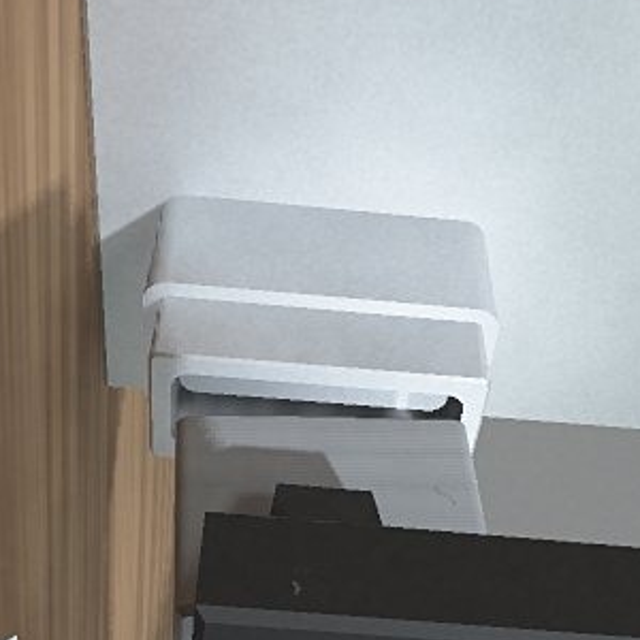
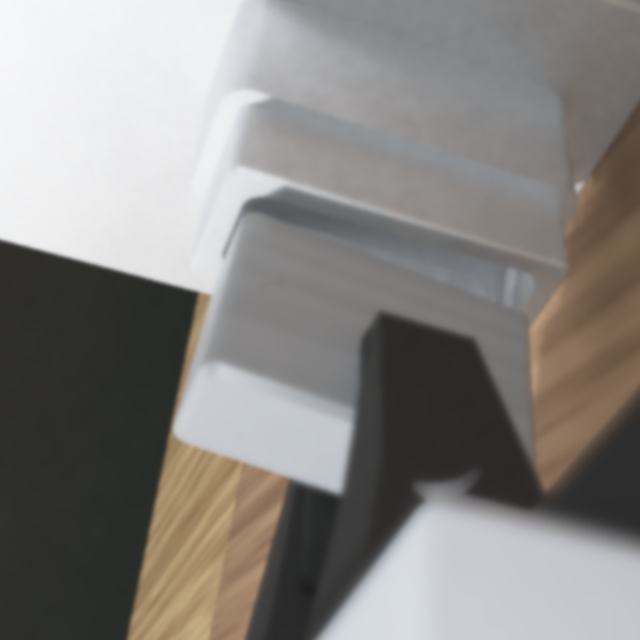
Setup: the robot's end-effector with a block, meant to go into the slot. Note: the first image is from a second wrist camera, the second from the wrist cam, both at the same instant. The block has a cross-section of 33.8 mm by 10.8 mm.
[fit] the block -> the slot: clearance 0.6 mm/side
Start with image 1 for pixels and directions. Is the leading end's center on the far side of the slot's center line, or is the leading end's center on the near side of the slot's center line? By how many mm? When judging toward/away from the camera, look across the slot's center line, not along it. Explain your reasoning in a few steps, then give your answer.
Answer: Image 1: leading end at (319, 441), slot at (315, 421)
Image 2: leading end at (375, 294), slot at (380, 271)
Let g be the gap along the axis, d the offset away from image 1's camera, and s the offset to the right in image 1
s ≈ 0.5 mm
In image 1 it looks 2.3 mm out along the axis: 0.69 g + 0.72 d = 2.3
In image 2 it looks 2.6 mm out along the axis: 0.71 g - 0.68 d - 0.19 s = 2.6
Solving: g = 3.6 mm, d = -0.2 mm
=> 0.2 mm to the near side

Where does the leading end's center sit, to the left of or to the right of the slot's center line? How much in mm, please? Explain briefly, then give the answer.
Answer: Leading end at (319, 441), slot at (315, 421)
Gap along the axis ≈ 3.6 mm
Pushed straight in, it lands at (319, 420)
Its miss has a component of 4.3 px right
Scale that way ≈ 8.26 px/mm
Offset = 4.3 / 8.26 = 0.5 mm
=> 0.5 mm right

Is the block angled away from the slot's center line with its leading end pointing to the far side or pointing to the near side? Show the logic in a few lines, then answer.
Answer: If it were straight, the block would be seen about 45° from end-on
It's seen about 52° from end-on
Its back end leans 52 - 45 = 7° to the far side, so its leading end points to the near side
=> near side

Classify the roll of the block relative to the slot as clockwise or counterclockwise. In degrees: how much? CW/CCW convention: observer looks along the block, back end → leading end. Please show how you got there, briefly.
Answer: Across its leading end, its midline runs from (183, 438) to (450, 443)
Matched to the slot, that would run from (183, 440) to (451, 441)
So it's rolled about 1° clockwise
=> 1 degree clockwise

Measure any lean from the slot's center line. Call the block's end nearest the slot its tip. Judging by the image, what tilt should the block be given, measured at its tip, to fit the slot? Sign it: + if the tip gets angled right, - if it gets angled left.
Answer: 5°

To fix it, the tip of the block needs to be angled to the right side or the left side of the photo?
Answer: It needs to be angled to the right side.
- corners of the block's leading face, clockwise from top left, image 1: (184, 414), (458, 419), (442, 465), (182, 462)
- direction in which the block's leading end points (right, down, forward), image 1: [-0.08, -0.78, 0.62]
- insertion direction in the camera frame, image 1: [0.00, -0.70, 0.72]
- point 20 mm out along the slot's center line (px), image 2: (377, 412)
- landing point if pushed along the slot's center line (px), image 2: (375, 271)

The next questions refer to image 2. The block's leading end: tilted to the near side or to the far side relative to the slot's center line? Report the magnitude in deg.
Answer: 8 degrees to the far side

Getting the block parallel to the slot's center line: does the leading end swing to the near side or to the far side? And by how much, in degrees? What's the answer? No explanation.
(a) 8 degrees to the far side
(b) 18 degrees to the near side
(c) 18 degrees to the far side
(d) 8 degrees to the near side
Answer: d
